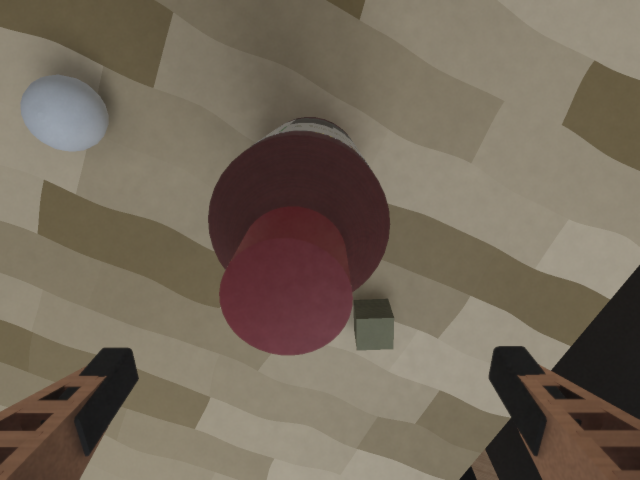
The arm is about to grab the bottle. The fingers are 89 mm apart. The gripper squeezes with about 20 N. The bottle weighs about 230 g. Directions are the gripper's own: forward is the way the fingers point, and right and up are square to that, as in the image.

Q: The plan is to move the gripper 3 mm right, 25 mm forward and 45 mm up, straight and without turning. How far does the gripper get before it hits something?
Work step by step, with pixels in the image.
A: Path of the gripper's tip: [312, 363] to [324, 166]
Height above the table: 144 mm to 119 mm
Nothing is in the way.
Answer: All the way

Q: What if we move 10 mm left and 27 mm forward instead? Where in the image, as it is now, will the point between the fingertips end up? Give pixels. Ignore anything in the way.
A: [284, 307]

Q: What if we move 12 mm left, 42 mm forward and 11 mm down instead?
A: [283, 313]

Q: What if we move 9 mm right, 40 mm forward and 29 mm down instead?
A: [339, 354]

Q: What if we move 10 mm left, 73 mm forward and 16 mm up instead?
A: [293, 216]
